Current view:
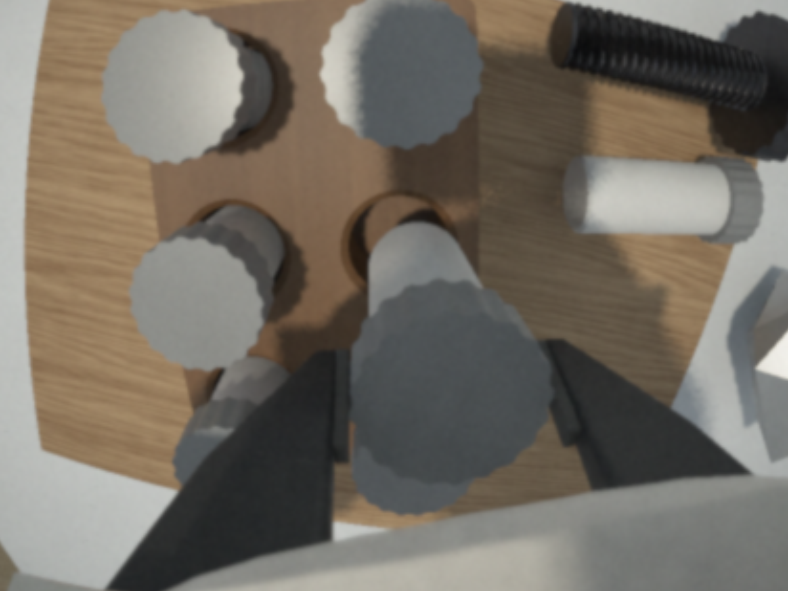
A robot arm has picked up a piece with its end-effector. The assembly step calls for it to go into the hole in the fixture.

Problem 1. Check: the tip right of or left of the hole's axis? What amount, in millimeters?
right, 3.0 mm

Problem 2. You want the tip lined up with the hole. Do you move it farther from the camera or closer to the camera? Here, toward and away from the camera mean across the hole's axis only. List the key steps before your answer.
Tip at (416, 267), hole at (399, 248)
Gap along the axis ≈ 6.8 mm
Pushed straight in, it lands at (414, 259)
Its miss has a component of 14.1 px farther from the camera
Scale that way ≈ 3.67 px/mm
Offset = 14.1 / 3.67 = 3.8 mm
=> closer

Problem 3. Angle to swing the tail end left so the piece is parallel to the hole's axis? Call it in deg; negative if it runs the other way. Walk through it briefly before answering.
Tip at (416, 267)
50 mm back along its center line: (441, 362)
If it were straight, that would be at (441, 362)
The difference has a component of 0.0 px right
At about 6.12 px/mm, that's 0.0 / 6.12 = 0.0 mm
Its tail end leans asin(0.0 / 50) = 0° that way
=> 0
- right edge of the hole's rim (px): (450, 236)
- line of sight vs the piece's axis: 19°
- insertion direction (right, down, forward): [-0.07, -0.28, 0.96]
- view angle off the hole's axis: 16°
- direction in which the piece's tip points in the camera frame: [-0.07, -0.28, 0.96]
